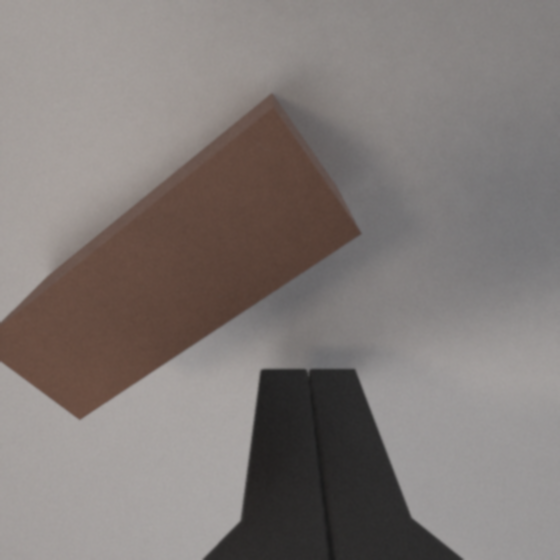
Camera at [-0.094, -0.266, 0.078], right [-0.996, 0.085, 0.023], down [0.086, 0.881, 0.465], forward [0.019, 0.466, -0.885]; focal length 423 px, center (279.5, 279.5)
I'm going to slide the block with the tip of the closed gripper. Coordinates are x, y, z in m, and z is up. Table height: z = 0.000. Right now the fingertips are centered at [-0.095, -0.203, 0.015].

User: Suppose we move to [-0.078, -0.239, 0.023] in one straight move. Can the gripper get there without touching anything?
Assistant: No.

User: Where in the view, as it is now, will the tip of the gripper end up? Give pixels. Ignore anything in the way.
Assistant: [179, 273]

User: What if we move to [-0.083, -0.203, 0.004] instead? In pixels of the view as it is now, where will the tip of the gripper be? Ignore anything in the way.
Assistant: [247, 374]
